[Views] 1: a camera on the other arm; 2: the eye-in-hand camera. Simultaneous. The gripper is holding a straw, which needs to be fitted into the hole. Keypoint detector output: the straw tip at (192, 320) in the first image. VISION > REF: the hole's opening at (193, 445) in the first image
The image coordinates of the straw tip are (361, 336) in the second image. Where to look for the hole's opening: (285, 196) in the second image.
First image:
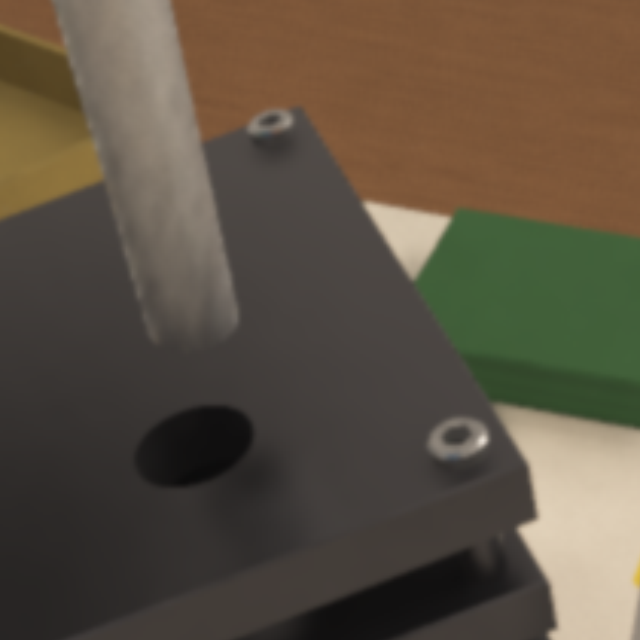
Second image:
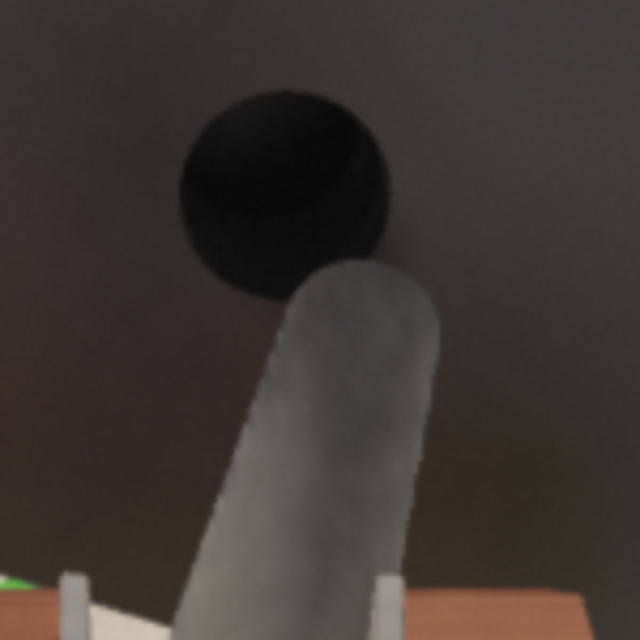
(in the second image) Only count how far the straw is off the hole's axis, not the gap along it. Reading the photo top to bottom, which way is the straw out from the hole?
Toward the bottom

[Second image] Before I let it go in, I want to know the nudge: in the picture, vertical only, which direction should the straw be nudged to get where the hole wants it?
Up

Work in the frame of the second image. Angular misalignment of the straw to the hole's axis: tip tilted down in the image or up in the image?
Up

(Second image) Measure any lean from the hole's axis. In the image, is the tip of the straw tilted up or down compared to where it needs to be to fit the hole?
up

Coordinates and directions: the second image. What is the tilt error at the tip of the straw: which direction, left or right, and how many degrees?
Right, 10°

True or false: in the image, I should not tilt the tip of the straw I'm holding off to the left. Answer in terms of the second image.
False
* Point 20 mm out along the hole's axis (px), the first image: (126, 282)
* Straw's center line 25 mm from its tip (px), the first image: (135, 95)
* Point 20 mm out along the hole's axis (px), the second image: (307, 270)
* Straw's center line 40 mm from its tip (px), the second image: (295, 581)
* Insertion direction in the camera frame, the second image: [-0.04, -0.34, 0.94]
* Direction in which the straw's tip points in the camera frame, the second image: [0.13, -0.37, 0.92]
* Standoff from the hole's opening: 10.1 mm
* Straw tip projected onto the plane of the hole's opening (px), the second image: (346, 295)
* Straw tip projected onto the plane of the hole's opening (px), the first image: (222, 399)

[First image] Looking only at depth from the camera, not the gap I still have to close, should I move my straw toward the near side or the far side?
Toward the near side.

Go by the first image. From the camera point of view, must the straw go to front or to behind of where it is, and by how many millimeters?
To front, 6.1 mm
